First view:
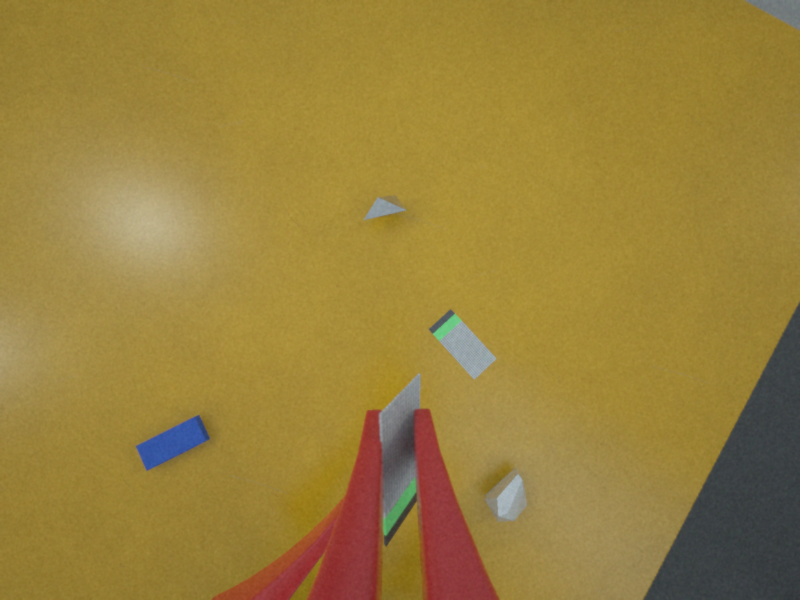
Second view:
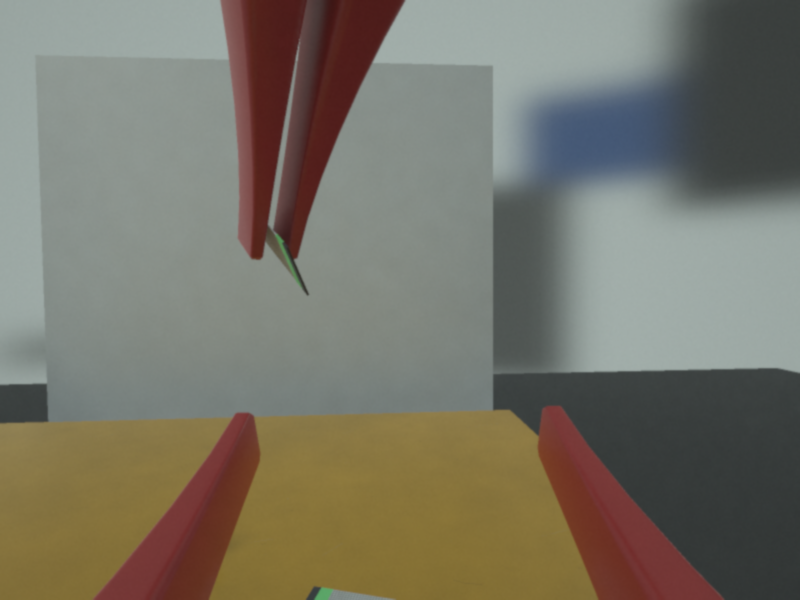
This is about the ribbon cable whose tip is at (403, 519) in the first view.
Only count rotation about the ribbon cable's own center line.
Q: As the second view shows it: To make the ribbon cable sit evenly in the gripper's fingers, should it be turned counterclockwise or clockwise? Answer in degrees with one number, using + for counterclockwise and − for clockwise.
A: -31.0
